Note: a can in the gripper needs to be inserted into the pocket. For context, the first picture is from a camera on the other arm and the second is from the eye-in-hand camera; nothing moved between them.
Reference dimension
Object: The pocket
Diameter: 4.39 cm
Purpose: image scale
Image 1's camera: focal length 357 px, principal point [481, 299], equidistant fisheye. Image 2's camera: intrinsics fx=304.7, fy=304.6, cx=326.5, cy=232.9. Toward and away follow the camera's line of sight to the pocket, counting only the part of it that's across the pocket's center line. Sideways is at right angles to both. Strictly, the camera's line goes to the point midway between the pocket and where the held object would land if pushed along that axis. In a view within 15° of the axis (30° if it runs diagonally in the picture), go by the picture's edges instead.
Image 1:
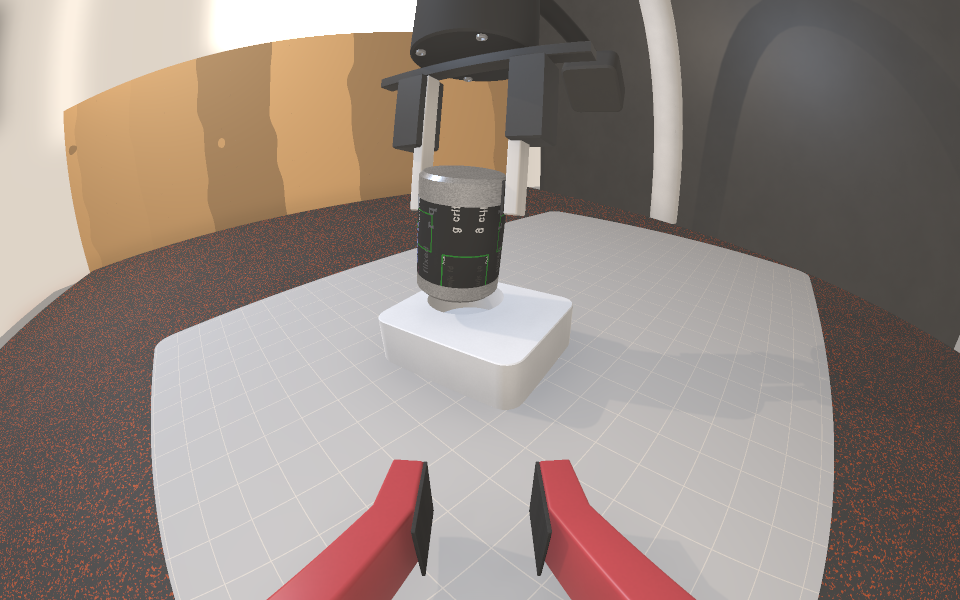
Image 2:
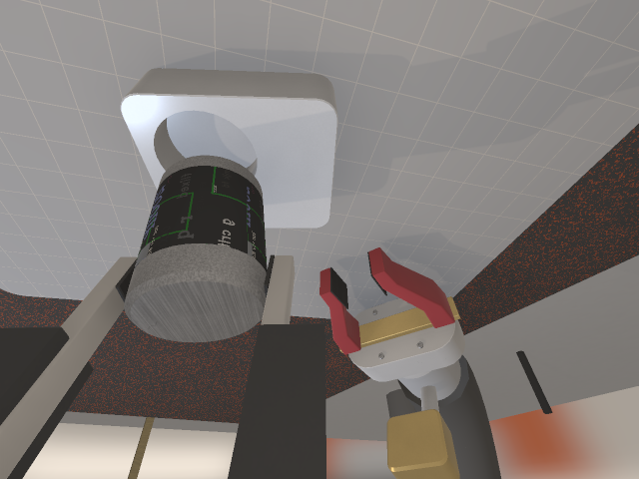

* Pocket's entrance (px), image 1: [465, 296]
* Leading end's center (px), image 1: [457, 284]
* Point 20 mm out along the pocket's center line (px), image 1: [463, 263]
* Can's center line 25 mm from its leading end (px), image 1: [459, 240]
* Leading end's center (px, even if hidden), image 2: [213, 193]
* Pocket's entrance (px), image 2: [207, 157]
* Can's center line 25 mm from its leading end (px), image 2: [209, 235]
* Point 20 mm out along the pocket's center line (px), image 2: [196, 186]
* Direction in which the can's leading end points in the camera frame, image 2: [-0.18, -0.73, 0.66]
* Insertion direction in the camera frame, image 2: [-0.04, -0.74, 0.67]
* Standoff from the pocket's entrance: 12.2 mm
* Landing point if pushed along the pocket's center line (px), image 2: [219, 177]
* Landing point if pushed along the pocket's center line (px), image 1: [458, 304]
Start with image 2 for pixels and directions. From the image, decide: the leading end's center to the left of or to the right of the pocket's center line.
Right
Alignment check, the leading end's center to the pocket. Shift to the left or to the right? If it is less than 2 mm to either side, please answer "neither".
Left
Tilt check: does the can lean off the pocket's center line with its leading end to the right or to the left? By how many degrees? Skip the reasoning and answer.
7° left
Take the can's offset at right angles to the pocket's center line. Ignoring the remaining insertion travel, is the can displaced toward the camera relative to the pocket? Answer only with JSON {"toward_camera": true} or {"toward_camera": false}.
{"toward_camera": false}
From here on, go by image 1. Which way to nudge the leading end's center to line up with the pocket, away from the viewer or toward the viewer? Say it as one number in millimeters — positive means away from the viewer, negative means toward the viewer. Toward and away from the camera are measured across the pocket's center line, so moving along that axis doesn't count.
10.2
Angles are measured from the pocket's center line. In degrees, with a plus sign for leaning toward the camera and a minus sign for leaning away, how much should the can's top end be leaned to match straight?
-4°
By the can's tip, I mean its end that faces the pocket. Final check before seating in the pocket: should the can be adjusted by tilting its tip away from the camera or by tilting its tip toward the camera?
It should be adjusted by tilting its tip 4° toward the camera.
